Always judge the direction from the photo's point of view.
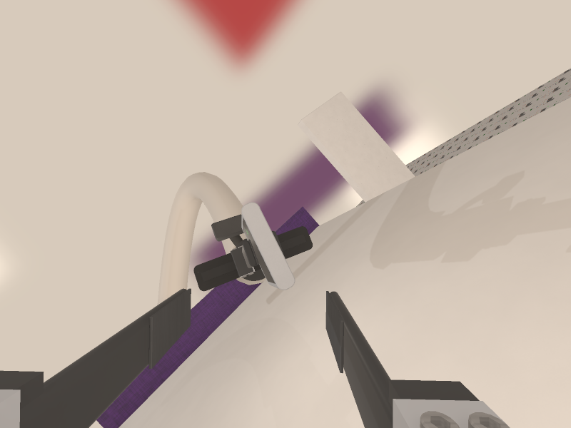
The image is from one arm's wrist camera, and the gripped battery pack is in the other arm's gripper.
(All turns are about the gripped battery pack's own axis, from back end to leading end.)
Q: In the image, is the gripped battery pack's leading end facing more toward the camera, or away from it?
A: toward
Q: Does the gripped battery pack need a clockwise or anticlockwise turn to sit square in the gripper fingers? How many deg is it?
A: clockwise, 5.5°
